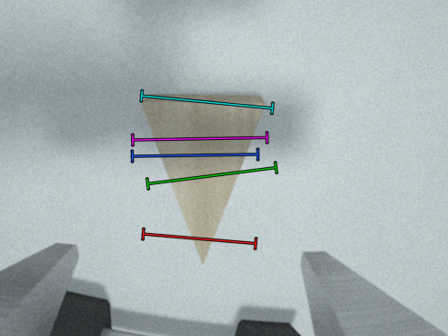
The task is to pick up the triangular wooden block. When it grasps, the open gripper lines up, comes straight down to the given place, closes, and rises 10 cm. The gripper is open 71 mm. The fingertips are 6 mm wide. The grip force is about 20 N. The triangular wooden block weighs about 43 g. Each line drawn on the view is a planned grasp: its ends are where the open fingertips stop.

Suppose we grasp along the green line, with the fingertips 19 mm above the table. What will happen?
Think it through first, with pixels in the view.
Open fingertips: (147, 183) and (276, 167)
Way in: clear.
The fingers overlap it by 4 mm from their tips.
Width at the pads: 37 mm
Once gripped, the pads press on it about 20° from head-on.
Weight: about 43 g
Center of mass: (203, 156), 9 mm horizontally from the middle of where it's gripped
The pads can hold that.
Answer: It's held firmly, and lifts cleanly.
